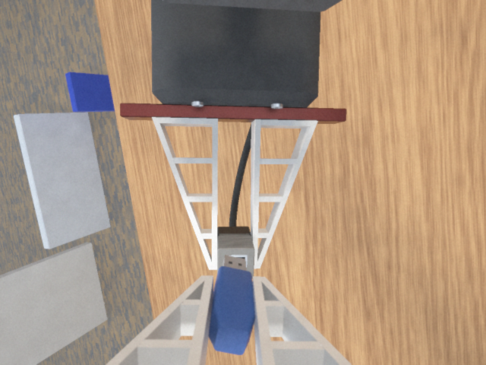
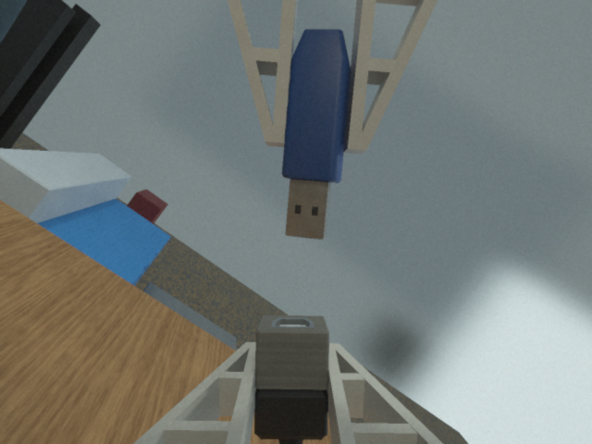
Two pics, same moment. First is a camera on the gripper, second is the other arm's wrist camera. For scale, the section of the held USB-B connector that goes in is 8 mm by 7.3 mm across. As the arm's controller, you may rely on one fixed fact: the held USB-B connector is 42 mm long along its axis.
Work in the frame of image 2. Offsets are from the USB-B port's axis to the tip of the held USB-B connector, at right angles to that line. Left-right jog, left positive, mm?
3 mm

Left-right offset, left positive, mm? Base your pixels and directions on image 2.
-3 mm

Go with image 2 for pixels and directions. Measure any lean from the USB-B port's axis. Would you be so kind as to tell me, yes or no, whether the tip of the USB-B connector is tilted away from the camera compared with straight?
Yes

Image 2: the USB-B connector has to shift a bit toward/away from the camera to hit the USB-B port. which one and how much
away, 12 mm

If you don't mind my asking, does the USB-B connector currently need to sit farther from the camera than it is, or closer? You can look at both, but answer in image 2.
farther

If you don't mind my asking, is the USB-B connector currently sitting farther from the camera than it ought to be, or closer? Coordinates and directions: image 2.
closer

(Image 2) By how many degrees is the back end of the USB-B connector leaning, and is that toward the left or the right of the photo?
4°, toward the right.

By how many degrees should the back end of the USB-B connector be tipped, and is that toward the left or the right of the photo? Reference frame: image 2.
4°, toward the left.
